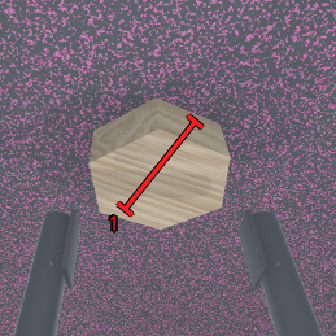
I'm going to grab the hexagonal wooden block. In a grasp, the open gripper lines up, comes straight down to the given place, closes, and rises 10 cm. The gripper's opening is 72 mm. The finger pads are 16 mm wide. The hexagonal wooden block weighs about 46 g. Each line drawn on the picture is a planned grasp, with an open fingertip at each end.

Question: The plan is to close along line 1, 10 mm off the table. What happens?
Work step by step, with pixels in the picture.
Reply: Open fingertips: (124, 209) and (195, 121)
Way in: clear.
The fingers overlap it by 12 mm from their tips.
Width at the pads: 62 mm
Once gripped, the pads press on it head-on.
Weight: about 46 g
Center of mass: (158, 169), 1 mm horizontally from the middle of where it's gripped
The pads can hold that.
Answer: It's held firmly, and lifts cleanly.
